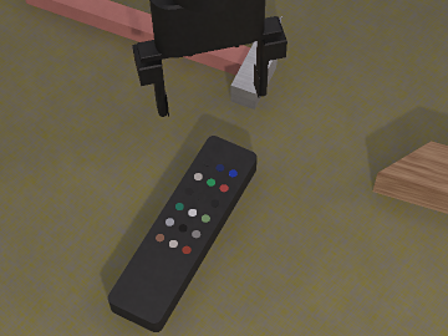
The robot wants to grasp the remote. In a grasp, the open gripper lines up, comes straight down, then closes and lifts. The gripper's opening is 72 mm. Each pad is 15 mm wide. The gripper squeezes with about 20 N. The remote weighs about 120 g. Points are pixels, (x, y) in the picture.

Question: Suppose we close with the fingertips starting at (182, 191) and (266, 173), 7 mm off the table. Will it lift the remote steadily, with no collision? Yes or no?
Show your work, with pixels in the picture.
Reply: Way in: a finger hits the remote at (183, 192).
Answer: No
